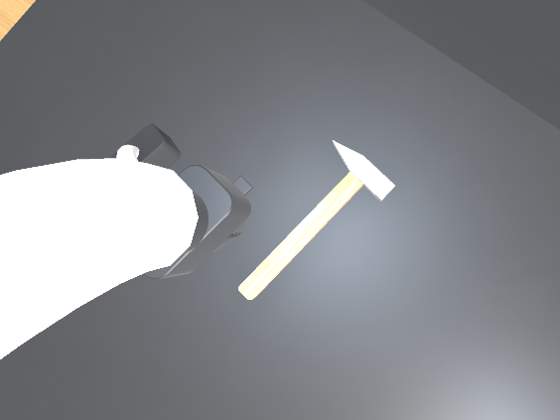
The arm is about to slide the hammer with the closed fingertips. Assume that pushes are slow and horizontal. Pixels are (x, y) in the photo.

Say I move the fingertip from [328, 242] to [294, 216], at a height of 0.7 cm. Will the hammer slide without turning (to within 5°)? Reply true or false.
false

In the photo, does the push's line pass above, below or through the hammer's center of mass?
Below it

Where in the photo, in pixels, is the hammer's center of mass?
[358, 180]

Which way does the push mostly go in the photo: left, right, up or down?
left
